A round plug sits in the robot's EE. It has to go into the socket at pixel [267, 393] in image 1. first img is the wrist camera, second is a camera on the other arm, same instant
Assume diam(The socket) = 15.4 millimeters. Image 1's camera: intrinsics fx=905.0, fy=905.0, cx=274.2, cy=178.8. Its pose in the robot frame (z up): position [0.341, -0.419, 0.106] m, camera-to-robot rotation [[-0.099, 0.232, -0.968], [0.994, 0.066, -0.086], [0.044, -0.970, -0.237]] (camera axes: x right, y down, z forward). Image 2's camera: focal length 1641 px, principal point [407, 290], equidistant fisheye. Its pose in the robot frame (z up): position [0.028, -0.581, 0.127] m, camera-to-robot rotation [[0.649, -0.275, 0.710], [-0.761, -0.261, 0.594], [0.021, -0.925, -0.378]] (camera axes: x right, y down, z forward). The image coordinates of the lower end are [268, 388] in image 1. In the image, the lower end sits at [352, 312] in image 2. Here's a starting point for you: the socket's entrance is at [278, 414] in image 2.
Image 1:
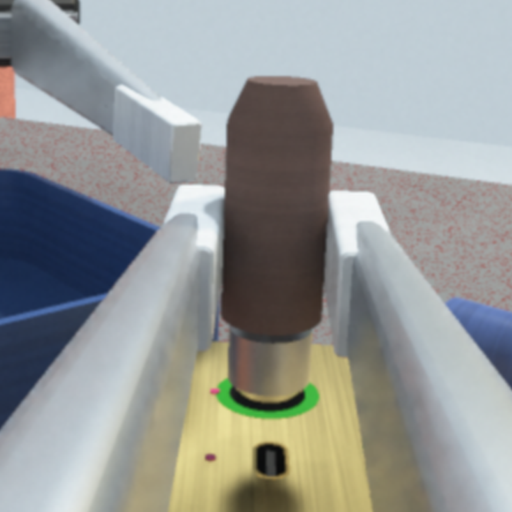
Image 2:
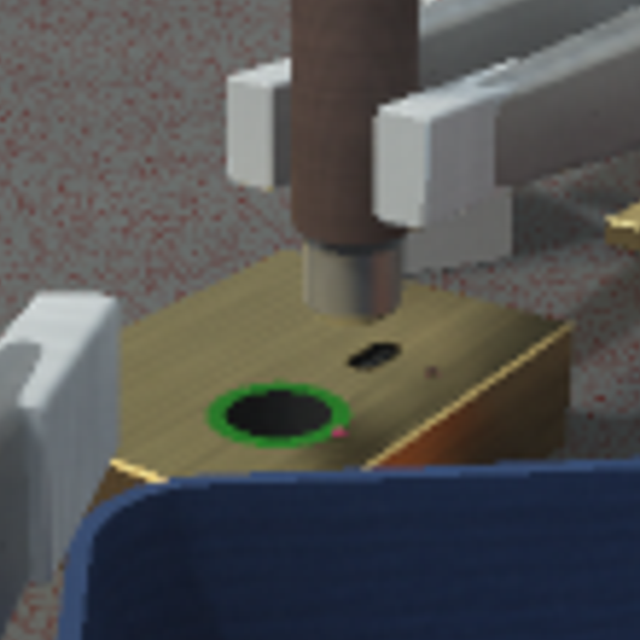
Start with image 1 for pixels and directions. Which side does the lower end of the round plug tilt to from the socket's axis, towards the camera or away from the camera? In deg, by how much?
0°
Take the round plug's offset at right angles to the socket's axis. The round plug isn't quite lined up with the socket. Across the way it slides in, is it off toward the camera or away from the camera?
toward
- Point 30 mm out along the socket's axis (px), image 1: [273, 250]
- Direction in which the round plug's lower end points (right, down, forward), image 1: [-0.04, 0.97, 0.24]
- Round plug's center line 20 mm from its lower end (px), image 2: [354, 183]
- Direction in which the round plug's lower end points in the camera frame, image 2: [-0.02, 0.93, 0.38]
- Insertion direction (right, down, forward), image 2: [-0.02, 0.93, 0.38]
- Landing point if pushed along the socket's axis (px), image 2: [352, 373]
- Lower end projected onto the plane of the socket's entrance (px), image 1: [265, 438]
